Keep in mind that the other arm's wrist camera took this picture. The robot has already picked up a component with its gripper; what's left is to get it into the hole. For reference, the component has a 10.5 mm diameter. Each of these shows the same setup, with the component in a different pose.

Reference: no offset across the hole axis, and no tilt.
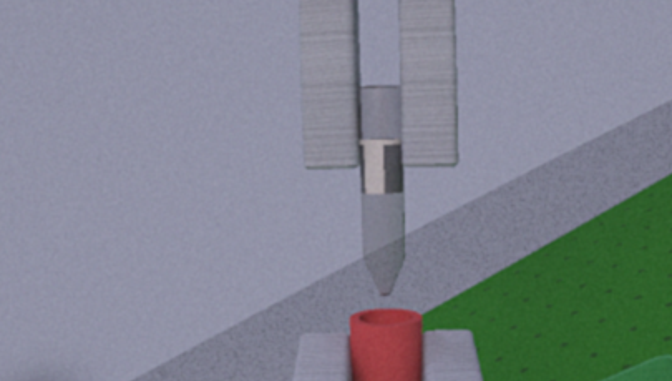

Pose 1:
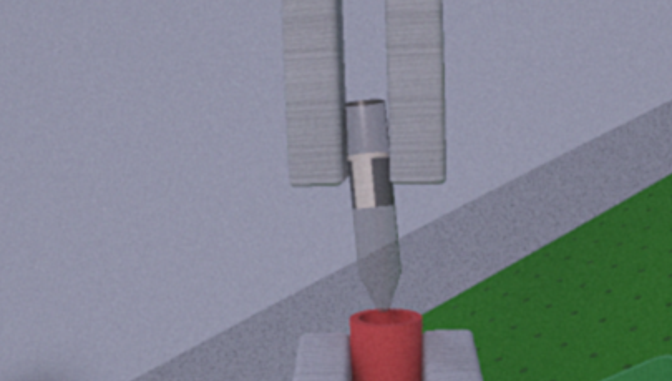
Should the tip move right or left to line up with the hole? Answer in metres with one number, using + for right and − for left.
0.000
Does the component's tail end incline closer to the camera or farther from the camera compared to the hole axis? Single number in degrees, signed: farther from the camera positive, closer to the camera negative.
6
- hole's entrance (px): [385, 317]

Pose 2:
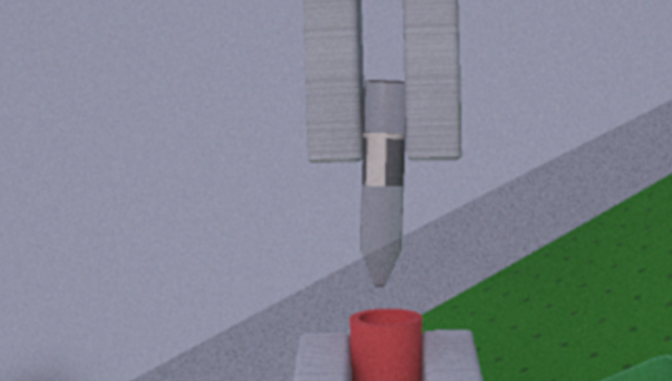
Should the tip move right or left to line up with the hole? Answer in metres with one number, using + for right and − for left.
0.001
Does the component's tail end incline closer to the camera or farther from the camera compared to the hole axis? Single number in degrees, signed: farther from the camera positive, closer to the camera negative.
0
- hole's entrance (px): [385, 317]

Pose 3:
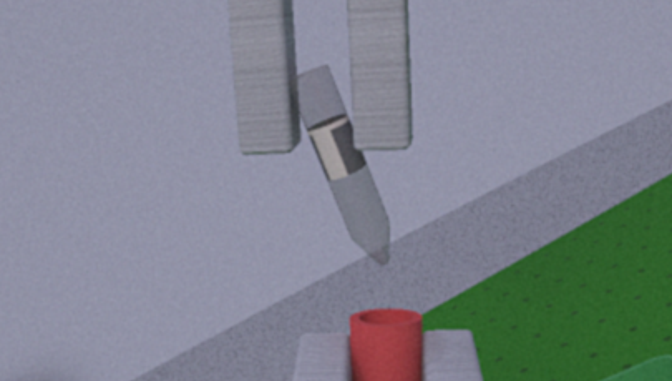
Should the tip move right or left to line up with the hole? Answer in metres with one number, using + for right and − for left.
0.000
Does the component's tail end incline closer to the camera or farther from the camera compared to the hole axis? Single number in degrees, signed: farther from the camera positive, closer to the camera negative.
-11
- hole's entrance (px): [385, 317]

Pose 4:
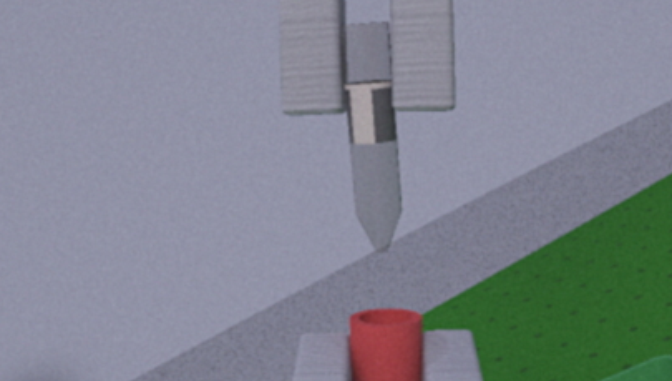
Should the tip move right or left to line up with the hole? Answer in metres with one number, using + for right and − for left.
0.001
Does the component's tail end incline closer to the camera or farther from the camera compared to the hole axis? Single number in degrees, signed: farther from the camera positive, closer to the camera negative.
-7
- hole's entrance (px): [385, 317]

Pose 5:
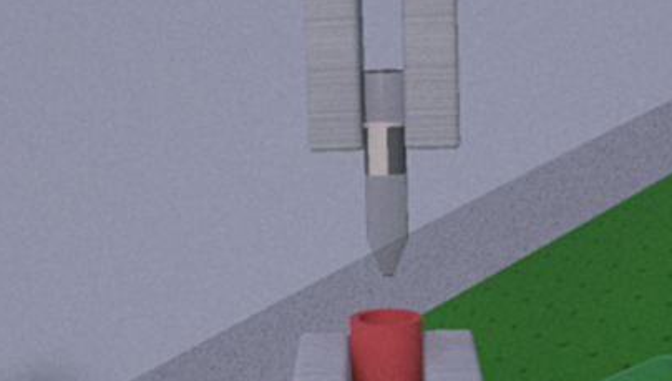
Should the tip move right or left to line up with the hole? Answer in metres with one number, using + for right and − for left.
-0.001
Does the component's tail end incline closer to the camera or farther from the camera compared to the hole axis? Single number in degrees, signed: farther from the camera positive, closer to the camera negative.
1
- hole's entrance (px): [385, 317]
